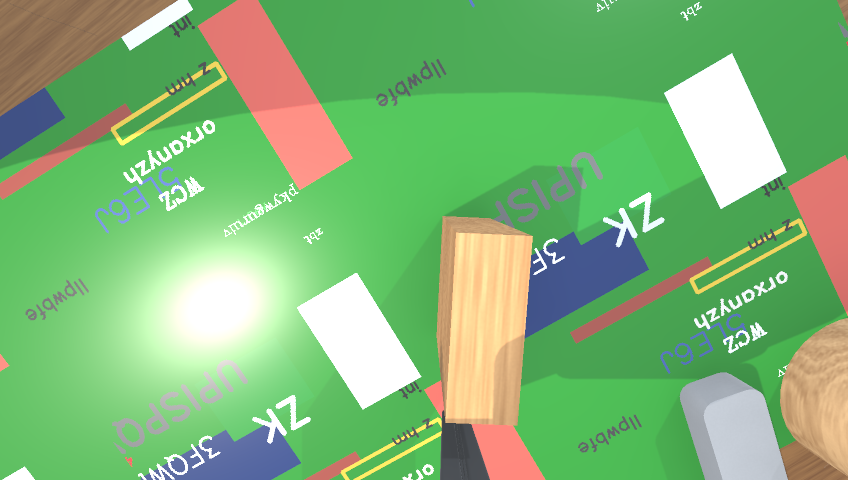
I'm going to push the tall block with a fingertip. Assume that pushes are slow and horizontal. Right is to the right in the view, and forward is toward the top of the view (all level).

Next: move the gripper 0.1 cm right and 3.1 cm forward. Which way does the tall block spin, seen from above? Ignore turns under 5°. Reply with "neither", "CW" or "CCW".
neither

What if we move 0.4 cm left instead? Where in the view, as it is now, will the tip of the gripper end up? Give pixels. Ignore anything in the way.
[442, 426]

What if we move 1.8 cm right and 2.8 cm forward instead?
[504, 355]

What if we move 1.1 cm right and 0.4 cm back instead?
[482, 436]

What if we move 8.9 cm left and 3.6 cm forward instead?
[207, 334]

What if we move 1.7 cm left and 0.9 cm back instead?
[408, 448]
